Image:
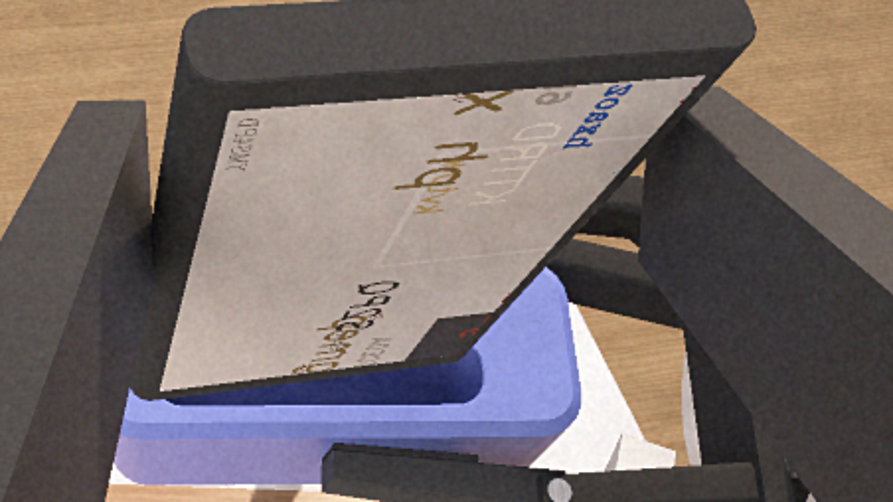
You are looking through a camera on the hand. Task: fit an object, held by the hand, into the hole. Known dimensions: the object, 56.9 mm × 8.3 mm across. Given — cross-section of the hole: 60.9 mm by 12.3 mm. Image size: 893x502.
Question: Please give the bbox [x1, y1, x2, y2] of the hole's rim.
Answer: [154, 339, 486, 405]

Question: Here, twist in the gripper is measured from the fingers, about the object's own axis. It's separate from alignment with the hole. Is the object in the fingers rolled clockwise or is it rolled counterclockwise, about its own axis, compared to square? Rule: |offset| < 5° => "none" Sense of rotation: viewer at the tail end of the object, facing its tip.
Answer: Counterclockwise

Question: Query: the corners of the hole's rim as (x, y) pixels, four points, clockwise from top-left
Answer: [156, 340], [478, 339], [486, 403], [154, 405]

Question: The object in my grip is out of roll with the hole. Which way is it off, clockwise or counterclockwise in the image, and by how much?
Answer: Counterclockwise, by 9°.

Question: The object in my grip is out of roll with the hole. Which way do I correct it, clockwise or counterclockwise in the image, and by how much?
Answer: Clockwise, by 9°.

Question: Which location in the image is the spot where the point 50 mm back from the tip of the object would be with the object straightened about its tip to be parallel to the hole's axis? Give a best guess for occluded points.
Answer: [330, 230]

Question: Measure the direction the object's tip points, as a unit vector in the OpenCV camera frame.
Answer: [-0.15, 0.49, 0.86]

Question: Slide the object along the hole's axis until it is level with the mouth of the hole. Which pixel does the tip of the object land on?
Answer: [291, 402]

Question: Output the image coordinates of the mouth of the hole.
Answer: [320, 371]

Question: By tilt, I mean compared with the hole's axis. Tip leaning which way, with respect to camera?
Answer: Toward the camera.

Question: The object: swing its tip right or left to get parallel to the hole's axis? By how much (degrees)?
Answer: Right, 6°

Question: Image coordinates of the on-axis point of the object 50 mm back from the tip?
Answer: [371, 231]

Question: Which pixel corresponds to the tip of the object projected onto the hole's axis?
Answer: [333, 323]

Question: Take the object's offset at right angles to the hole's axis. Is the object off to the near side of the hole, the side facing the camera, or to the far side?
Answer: near

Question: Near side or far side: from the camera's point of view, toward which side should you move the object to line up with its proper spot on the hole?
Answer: Far side

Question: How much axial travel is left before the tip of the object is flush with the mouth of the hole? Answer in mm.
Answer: 25.6 mm

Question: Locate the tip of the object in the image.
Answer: [301, 357]
